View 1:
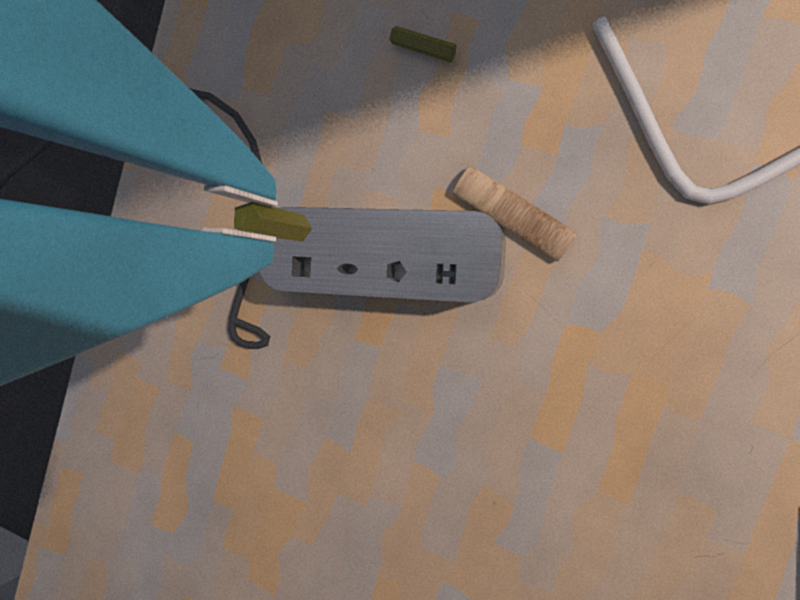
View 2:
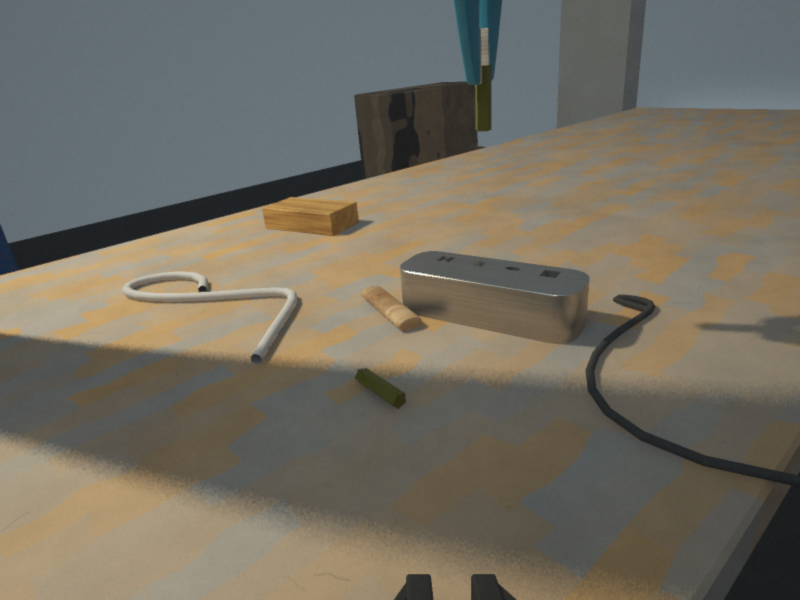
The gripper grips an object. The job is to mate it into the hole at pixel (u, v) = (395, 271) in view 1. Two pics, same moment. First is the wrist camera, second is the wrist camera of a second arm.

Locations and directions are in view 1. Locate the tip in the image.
(299, 228)
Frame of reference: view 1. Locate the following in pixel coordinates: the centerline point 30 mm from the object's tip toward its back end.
(249, 218)
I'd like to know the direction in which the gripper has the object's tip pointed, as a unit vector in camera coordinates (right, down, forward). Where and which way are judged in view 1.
[0.25, -0.05, 0.97]
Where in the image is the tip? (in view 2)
(483, 130)
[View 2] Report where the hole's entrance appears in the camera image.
(478, 263)
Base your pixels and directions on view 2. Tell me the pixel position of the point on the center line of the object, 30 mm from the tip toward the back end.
(482, 68)
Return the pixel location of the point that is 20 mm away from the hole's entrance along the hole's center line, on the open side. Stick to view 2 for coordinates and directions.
(477, 232)
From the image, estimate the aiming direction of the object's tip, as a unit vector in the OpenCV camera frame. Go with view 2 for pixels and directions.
[0.07, 0.91, 0.40]
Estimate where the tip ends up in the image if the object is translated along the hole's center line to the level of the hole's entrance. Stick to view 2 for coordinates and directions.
(485, 272)
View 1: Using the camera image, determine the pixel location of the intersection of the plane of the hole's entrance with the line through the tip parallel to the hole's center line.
(375, 245)
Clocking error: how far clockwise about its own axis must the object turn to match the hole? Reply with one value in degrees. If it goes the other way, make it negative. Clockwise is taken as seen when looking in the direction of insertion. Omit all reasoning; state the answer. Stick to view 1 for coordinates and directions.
0
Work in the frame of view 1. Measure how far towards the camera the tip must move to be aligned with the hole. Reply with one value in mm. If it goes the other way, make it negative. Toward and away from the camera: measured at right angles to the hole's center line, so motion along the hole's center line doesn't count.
11
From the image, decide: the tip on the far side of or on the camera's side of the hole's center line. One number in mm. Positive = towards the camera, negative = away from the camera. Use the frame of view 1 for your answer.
-11
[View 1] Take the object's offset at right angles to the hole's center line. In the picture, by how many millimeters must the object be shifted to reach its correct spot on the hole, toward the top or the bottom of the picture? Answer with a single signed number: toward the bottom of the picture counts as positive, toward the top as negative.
+10 mm
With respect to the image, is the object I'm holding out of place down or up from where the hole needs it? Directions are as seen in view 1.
up
